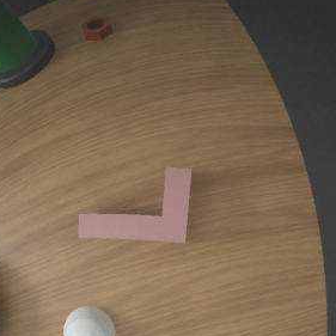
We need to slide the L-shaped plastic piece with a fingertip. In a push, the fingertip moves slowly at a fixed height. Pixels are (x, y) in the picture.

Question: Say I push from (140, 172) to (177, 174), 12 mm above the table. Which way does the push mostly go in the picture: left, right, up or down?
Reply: right

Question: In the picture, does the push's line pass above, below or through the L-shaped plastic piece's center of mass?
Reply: Above it

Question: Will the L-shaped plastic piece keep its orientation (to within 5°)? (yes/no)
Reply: no
